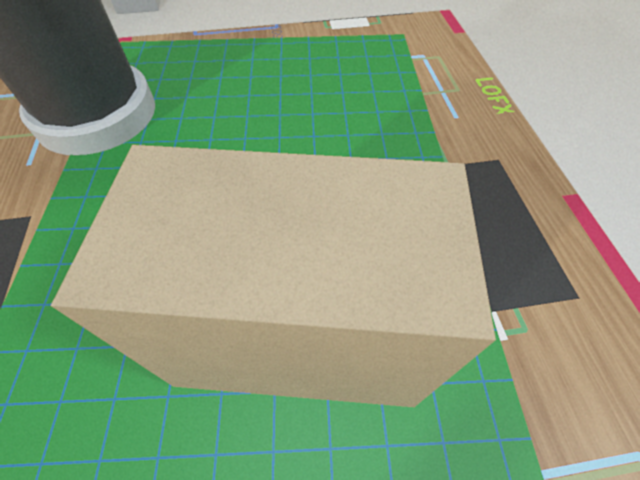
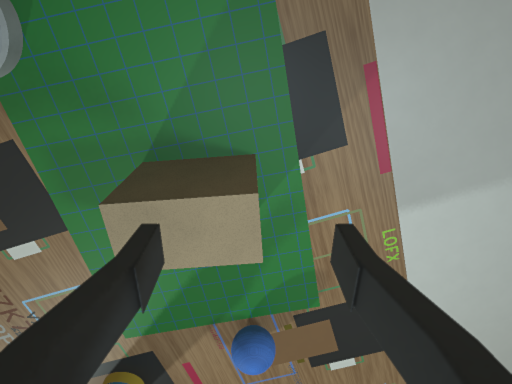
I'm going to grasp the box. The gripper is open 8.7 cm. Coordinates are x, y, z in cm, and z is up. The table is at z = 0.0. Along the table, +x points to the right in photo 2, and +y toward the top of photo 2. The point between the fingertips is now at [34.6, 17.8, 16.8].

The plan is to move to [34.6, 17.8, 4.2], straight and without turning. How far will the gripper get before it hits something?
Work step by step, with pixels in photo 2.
Path of the gripper's tip: [248, 243] to [248, 164]
Height above the table: 16.8 cm to 4.2 cm
After 6.9 cm, a finger hits the box at [188, 198].
Answer: About 6.9 cm

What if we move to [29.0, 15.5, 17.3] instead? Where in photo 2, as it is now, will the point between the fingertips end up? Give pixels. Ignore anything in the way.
[140, 288]

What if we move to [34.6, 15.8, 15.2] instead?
[248, 256]

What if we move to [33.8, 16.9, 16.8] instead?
[233, 258]

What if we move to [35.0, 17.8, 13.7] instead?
[254, 214]
